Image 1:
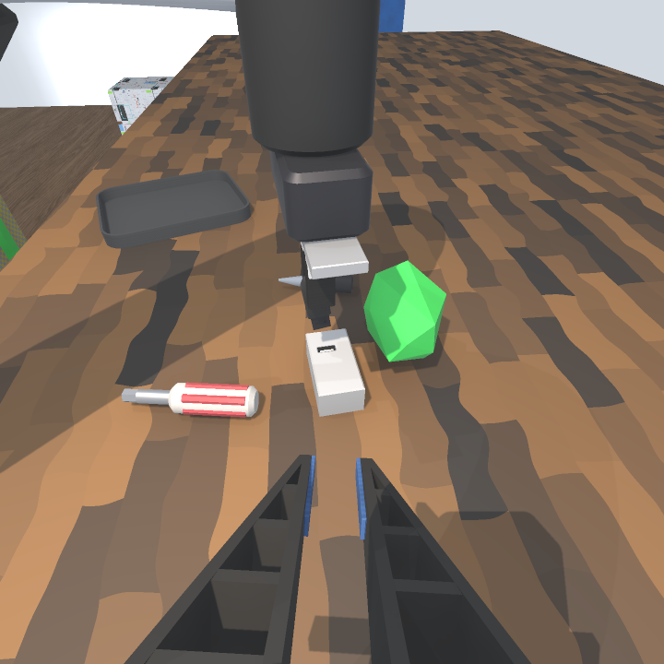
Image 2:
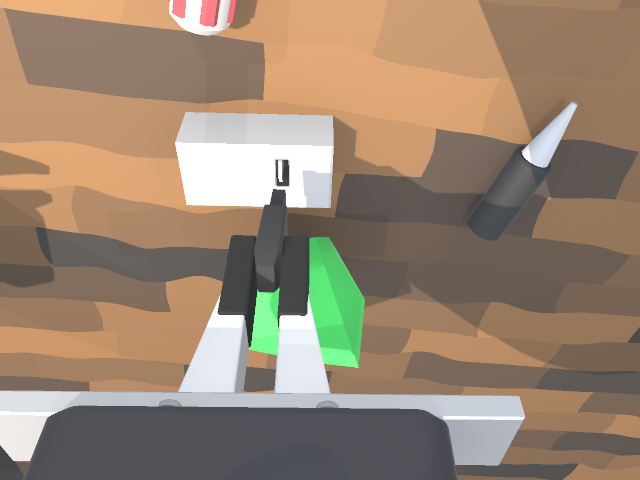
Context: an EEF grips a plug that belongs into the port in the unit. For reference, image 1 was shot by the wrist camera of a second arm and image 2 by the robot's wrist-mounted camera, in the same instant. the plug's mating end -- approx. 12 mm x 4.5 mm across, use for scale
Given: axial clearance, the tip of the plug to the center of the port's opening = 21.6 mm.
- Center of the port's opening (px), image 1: (326, 348)
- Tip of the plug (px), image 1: (321, 326)
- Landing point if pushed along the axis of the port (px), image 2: (282, 167)
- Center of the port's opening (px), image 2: (282, 173)
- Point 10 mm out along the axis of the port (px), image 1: (326, 338)
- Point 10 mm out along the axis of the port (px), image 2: (281, 189)
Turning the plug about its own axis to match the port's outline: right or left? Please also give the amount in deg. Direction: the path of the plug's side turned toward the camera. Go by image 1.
1° left
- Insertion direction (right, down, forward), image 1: [0.00, 0.73, 0.68]
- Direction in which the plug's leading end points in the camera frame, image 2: [0.04, -0.59, 0.81]
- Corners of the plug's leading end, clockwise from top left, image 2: (272, 188), (285, 189), (286, 218), (273, 217)
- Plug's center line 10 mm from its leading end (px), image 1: (319, 315)
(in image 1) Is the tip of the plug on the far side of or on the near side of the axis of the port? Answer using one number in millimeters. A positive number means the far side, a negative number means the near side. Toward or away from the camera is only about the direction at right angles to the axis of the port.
0
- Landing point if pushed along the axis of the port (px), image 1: (322, 349)
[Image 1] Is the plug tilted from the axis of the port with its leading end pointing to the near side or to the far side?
Far side
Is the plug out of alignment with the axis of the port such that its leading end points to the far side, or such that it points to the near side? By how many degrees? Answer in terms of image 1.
3° to the far side
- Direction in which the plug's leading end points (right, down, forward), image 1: [0.13, 0.68, 0.72]
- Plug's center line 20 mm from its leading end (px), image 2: (273, 236)
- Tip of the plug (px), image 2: (279, 203)
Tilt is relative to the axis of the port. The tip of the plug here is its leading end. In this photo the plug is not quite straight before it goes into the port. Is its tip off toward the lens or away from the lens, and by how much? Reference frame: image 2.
Away from the lens, 8°
